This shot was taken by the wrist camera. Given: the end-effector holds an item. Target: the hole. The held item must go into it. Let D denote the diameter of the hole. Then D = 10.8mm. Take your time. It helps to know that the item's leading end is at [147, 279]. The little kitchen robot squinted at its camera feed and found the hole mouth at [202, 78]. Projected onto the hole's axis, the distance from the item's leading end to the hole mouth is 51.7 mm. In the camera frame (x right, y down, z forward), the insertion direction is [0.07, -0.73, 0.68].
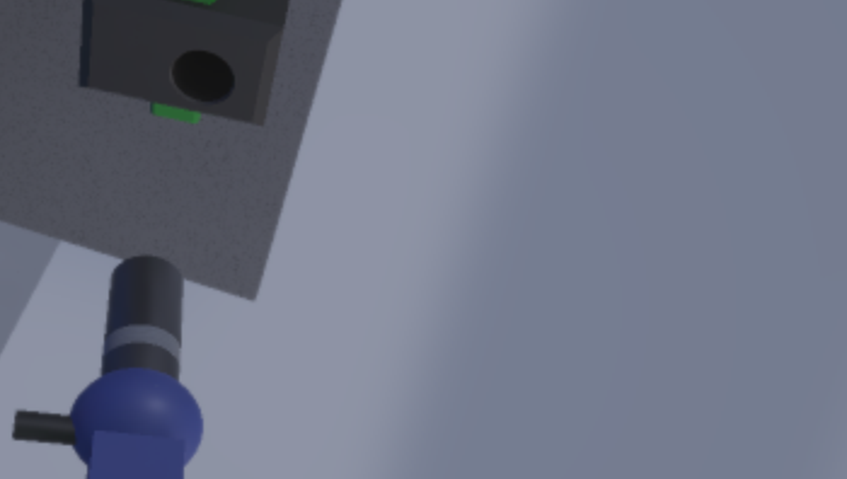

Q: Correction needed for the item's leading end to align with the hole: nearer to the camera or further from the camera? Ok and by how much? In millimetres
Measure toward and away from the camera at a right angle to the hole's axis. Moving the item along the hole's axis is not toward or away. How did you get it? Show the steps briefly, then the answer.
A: Leading end at [147, 279], hole at [202, 78]
Gap along the axis ≈ 51.7 mm
Pushed straight in, it lands at [204, 70]
Its miss has a component of 8.2 px nearer to the camera
Scale that way ≈ 4.6 px/mm
Offset = 8.2 / 4.6 = 1.8 mm
Answer: 1.8 mm further
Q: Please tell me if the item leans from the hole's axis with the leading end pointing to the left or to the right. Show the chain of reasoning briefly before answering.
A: Leading end at [147, 279]
30 mm back along its center line: [134, 450]
If it were straight, that would be at [101, 447]
The difference has a component of 32.2 px to the right
At about 7.97 px/mm, that's 32.2 / 7.97 = 4.0 mm
Its rear end leans asin(4.0 / 30) = 8° that way, so its leading end points to the left
Answer: left
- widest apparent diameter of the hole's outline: 62 px
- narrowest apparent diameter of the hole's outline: 49 px
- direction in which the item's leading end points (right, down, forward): [-0.06, -0.74, 0.67]
